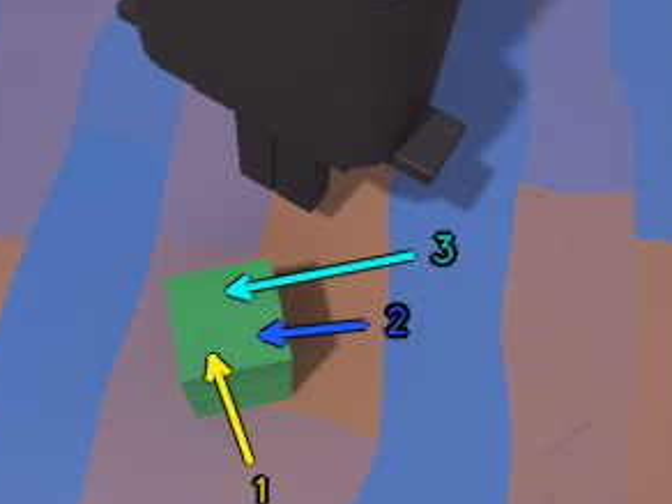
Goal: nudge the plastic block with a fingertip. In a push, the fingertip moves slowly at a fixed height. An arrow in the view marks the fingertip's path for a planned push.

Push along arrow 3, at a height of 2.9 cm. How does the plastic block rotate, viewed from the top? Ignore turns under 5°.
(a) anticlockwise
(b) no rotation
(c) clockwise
a
